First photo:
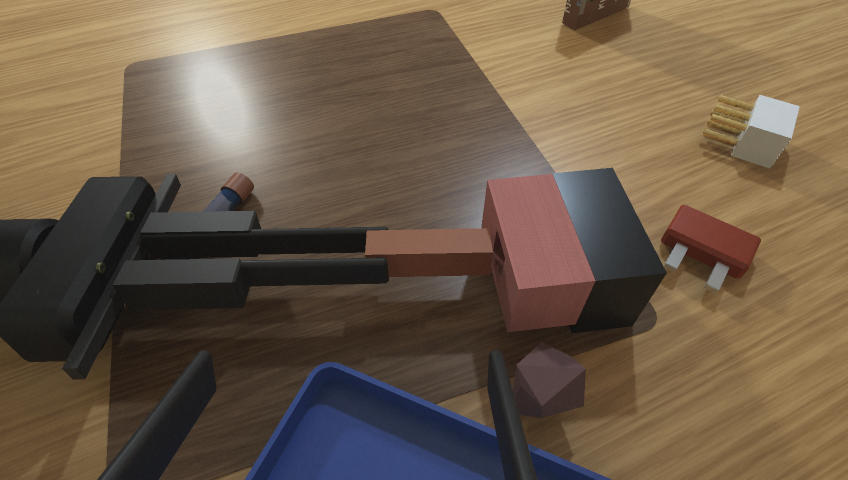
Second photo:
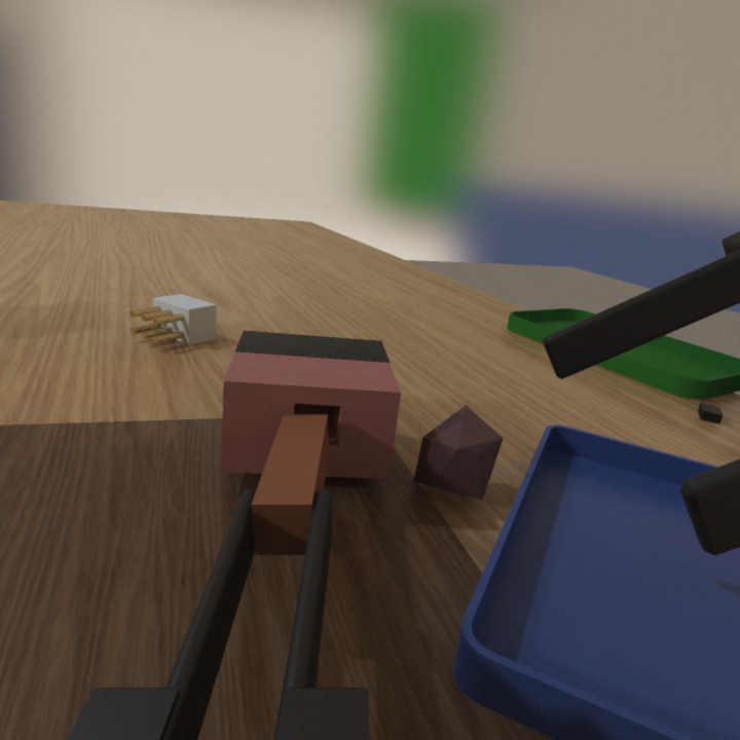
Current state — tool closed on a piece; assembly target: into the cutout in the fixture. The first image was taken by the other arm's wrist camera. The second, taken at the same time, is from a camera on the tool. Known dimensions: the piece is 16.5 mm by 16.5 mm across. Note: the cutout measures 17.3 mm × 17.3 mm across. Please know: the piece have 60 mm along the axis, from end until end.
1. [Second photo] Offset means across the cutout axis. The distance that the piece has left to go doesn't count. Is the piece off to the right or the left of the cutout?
It's off to the left.
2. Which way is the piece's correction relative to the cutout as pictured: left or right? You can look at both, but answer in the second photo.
Right
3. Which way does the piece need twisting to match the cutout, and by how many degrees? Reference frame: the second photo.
Clockwise, 6°
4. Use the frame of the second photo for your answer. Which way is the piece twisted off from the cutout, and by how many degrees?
Counterclockwise, 6°
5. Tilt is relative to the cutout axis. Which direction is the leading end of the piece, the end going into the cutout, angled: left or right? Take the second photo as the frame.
right
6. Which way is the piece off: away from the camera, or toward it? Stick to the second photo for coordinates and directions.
away
